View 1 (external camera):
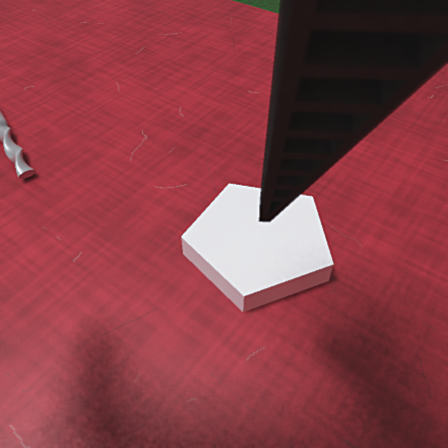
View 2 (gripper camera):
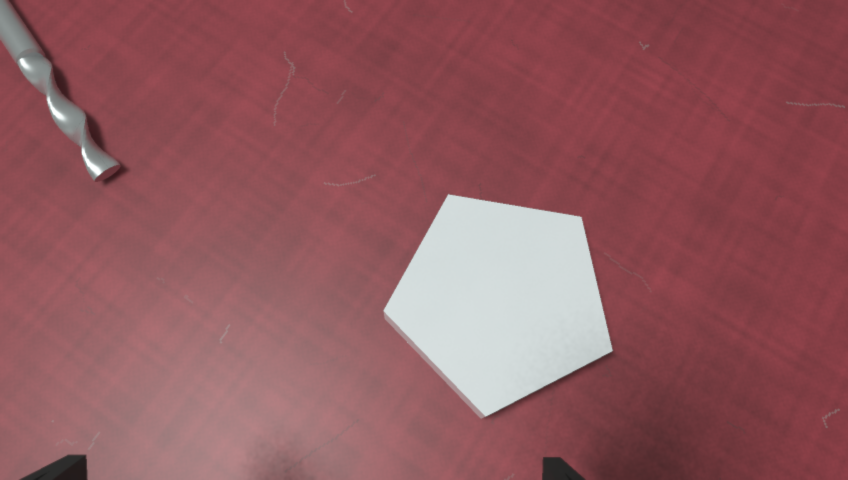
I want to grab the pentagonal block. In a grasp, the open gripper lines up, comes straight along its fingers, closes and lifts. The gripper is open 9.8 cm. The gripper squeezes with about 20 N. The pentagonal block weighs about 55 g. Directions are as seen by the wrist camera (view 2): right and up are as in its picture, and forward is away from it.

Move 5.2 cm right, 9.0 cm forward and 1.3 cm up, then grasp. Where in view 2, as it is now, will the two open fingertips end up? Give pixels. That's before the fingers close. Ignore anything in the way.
[367, 345] and [642, 347]

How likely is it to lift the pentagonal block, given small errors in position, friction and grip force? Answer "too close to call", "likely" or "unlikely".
likely
